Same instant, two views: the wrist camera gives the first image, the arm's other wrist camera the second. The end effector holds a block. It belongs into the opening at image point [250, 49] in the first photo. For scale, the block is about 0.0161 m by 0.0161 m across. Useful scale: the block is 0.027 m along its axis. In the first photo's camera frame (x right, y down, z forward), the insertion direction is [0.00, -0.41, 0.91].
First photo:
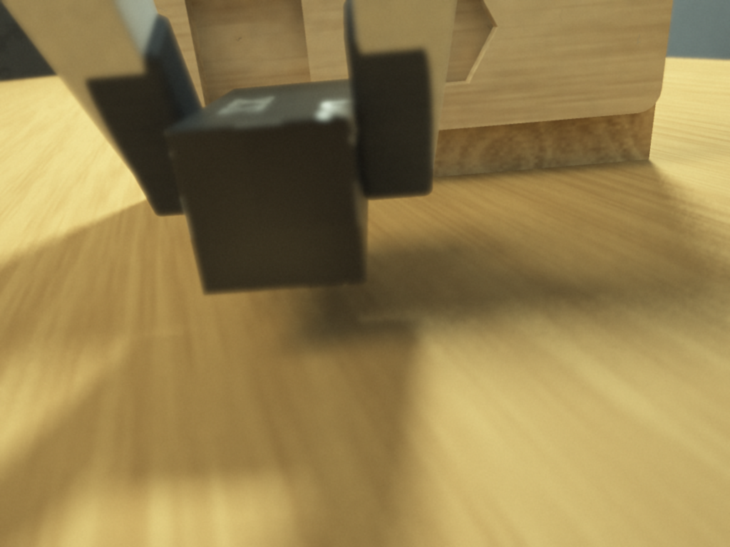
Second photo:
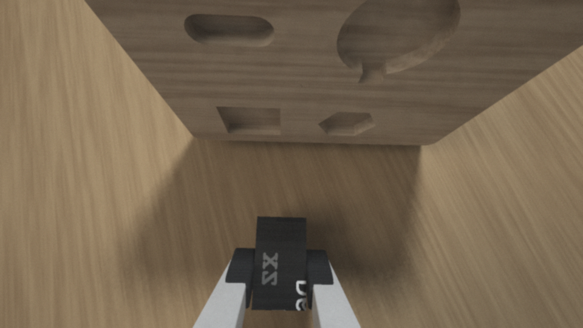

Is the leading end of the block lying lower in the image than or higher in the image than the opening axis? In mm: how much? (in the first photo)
Lower, 10.3 mm

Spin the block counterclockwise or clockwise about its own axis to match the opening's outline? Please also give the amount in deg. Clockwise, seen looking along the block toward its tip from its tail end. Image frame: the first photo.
0 degrees

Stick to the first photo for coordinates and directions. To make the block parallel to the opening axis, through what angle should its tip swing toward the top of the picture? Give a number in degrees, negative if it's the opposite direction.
-1

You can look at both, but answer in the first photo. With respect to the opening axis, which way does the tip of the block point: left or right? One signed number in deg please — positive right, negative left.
1
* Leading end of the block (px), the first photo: (303, 145)
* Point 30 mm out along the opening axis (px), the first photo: (208, 63)
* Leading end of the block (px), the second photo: (281, 219)
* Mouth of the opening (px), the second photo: (251, 122)
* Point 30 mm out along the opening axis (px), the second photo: (246, 208)
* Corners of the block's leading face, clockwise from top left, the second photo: (257, 216), (306, 217), (302, 221), (260, 220)
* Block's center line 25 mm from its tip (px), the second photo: (279, 296)
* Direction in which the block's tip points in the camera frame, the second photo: [0.02, -0.96, 0.29]
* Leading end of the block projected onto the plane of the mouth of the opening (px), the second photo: (283, 136)
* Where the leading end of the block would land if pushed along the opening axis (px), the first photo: (321, 109)

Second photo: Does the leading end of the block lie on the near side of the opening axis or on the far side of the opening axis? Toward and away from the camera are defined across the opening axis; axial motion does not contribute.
Far side

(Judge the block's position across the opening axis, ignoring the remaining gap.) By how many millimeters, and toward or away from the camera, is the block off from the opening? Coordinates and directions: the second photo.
10.6 mm away from the camera.
